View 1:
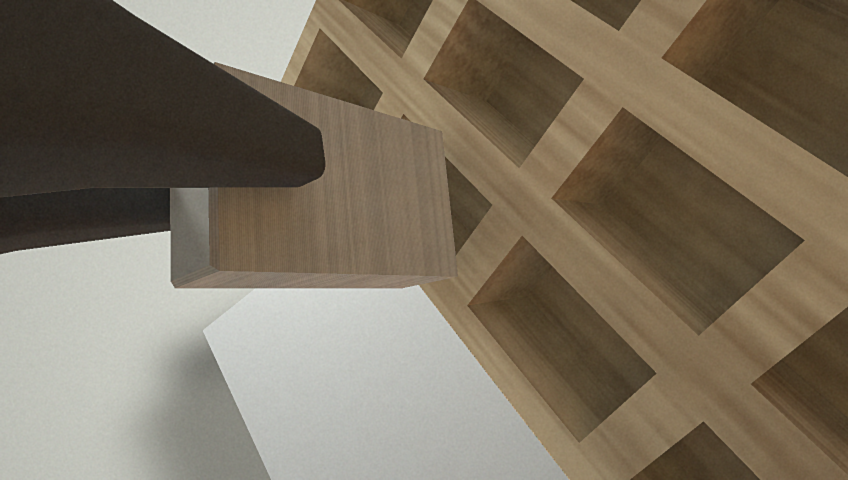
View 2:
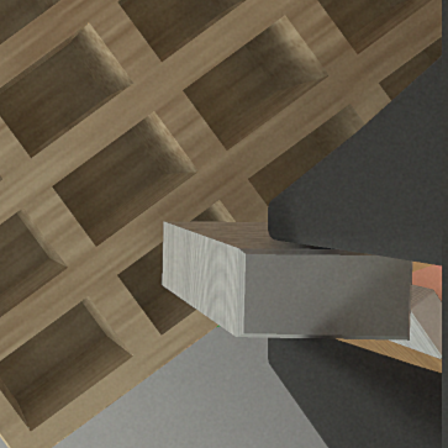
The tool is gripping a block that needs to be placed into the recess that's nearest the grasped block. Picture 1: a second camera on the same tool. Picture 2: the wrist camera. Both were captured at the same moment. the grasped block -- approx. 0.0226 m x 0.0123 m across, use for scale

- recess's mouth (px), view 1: (422, 191)
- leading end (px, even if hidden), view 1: (424, 212)
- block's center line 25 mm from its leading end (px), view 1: (282, 191)
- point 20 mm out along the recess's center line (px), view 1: (327, 181)
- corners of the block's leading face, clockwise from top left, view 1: (396, 159), (442, 137), (457, 272), (407, 283)
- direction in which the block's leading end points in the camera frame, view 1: [0.72, 0.07, 0.70]
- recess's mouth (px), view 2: (190, 267)
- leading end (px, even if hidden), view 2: (222, 253)
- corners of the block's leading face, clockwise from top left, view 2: (166, 224), (281, 225), (279, 282), (165, 280)
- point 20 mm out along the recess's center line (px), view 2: (240, 281)
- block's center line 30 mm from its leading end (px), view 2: (301, 285)
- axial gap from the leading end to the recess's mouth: 3.9 mm
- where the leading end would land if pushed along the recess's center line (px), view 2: (213, 251)
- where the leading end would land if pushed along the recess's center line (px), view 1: (440, 213)
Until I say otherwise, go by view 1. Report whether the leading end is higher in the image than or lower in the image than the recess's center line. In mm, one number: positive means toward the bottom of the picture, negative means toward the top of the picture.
3.3
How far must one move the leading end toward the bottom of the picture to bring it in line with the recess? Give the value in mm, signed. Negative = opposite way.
-3.3
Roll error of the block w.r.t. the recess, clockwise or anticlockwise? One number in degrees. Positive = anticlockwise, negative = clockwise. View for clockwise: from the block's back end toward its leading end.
-36
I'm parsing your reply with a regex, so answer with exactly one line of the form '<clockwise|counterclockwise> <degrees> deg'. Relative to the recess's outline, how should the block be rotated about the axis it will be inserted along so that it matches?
counterclockwise 36 deg
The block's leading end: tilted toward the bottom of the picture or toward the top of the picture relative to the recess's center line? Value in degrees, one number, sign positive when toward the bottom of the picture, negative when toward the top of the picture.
3
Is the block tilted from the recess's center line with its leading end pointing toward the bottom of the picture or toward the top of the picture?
down
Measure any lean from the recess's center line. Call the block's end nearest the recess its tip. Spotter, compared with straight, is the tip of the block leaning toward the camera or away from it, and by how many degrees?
Toward the camera, 5°
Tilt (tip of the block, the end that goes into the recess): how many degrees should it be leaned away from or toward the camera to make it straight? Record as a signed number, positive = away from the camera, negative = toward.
5°
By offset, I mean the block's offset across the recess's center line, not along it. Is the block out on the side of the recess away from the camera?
No
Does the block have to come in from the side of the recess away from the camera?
No
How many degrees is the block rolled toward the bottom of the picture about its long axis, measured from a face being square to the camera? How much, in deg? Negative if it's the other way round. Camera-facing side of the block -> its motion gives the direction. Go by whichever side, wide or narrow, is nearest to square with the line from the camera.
-20
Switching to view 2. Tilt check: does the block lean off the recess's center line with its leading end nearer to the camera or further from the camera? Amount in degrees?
further, 4°
